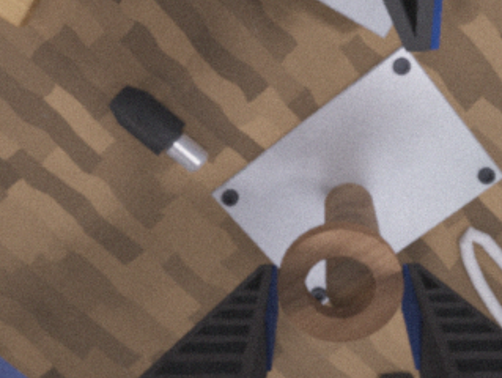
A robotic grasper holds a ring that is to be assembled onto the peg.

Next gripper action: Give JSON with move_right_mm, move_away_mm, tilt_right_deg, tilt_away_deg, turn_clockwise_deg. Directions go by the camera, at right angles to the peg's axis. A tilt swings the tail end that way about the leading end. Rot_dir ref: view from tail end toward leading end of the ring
{"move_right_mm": 5.2, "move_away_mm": 4.0, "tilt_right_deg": 0, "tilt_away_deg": 0, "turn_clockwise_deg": 0}
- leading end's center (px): (339, 277)
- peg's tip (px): (358, 287)
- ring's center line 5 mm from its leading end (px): (340, 287)
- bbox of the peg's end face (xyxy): [325, 257, 392, 316]
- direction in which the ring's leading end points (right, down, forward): [-0.01, -0.24, 0.97]
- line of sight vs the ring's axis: 32.2°
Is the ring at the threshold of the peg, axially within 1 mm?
yes
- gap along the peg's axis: 0.2 mm
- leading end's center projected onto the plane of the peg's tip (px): (339, 277)
